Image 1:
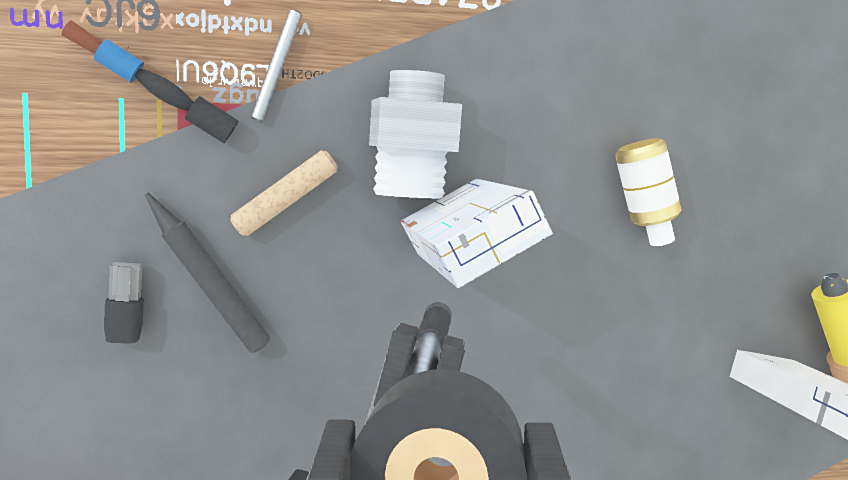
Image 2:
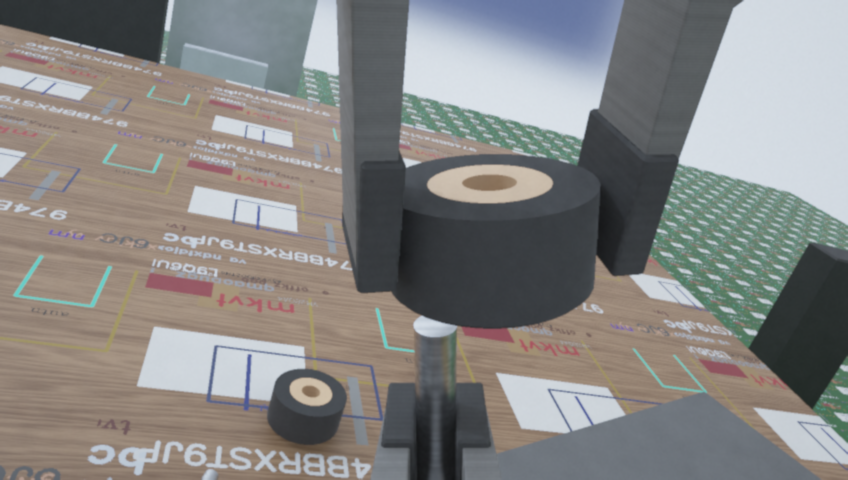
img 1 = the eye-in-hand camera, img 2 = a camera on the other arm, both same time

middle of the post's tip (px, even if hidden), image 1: [410, 405]
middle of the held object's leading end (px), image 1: [443, 446]
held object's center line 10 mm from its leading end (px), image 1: [439, 464]
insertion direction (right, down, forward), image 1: [0.09, -0.12, 0.99]
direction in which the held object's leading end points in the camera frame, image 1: [0.11, -0.06, 0.99]
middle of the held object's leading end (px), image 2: [489, 280]
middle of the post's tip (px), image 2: [435, 324]
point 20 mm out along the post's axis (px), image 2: [434, 225]
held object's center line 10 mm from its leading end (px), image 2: [489, 226]
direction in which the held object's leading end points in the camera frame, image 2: [0.04, 0.92, 0.38]
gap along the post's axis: 10.9 mm
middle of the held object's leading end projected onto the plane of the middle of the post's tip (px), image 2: [488, 333]
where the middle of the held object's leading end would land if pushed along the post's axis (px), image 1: [446, 427]
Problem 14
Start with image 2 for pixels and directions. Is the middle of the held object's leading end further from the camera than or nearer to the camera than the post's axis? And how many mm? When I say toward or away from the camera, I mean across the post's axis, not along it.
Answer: nearer, 2.3 mm
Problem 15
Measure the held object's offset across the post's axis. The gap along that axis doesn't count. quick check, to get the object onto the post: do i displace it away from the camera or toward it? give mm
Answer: away from the camera, 2.3 mm
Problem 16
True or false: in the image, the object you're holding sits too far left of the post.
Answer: False
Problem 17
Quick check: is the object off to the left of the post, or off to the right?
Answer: It's off to the right.
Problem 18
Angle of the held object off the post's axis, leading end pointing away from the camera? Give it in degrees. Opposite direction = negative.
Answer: -3
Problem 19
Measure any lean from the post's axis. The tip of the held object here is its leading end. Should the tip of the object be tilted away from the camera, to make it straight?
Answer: Yes
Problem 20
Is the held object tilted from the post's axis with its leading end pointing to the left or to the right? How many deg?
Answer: right, 2°
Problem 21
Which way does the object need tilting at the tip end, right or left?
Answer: Left
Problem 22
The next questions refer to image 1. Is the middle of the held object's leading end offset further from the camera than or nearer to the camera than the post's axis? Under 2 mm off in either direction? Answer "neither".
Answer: further
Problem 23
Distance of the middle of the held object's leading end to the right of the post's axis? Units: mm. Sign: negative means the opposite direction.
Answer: 9.4
